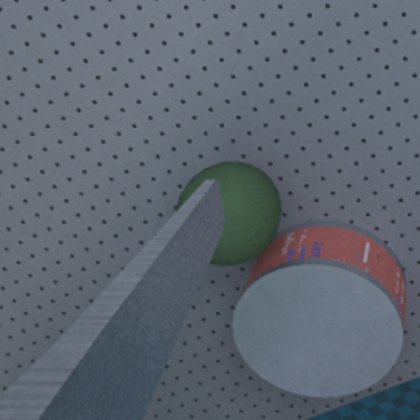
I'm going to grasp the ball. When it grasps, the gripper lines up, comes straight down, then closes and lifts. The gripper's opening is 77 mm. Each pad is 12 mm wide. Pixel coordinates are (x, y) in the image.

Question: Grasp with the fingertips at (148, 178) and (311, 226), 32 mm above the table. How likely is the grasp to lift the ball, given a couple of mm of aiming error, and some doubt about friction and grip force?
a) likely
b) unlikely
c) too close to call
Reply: c
